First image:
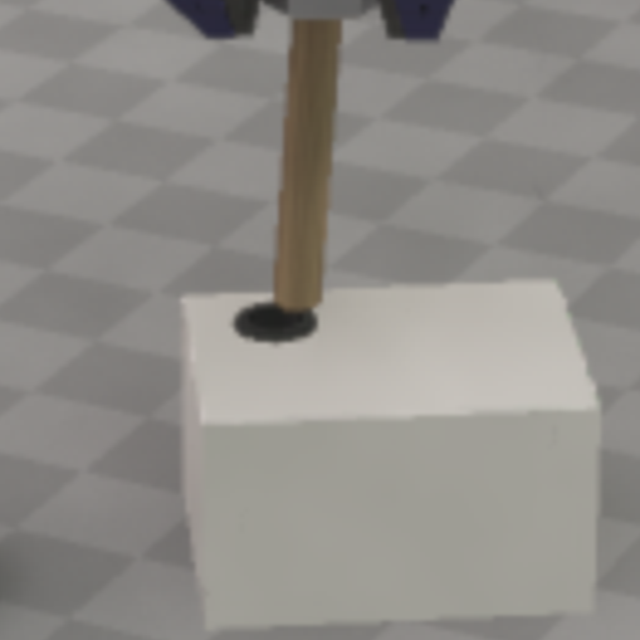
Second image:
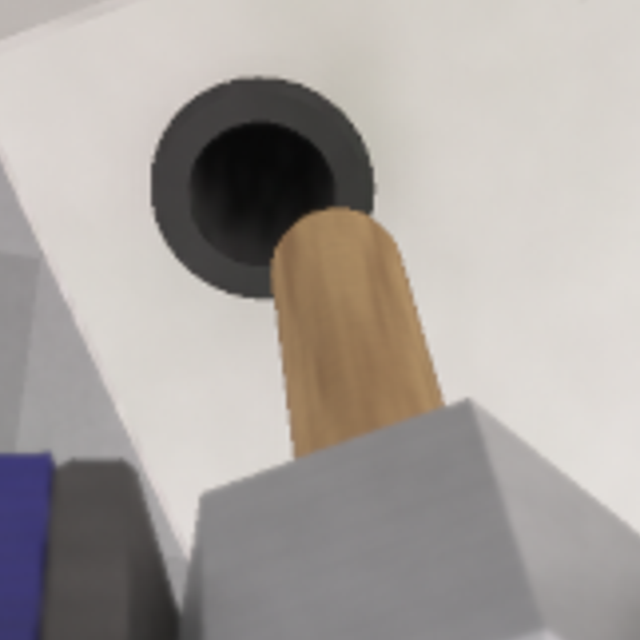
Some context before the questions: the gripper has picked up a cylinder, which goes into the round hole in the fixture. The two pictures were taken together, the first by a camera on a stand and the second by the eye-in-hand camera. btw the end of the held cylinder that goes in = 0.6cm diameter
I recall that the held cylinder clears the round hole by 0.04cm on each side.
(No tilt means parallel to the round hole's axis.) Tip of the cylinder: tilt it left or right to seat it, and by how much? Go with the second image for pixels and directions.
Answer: Right by 3°
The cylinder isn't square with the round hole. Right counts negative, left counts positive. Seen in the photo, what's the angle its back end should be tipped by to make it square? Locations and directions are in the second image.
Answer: 3°
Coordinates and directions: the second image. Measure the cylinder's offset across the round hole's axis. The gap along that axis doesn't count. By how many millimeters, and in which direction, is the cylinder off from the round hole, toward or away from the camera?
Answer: 2 mm away from the camera
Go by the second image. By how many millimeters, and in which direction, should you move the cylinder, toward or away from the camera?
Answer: 2 mm toward the camera
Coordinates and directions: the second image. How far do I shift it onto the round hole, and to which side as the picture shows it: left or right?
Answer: 4 mm to the left
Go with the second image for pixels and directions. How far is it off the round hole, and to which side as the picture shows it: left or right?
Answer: 4 mm to the right
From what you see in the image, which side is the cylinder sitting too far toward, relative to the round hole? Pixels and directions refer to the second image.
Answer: The right
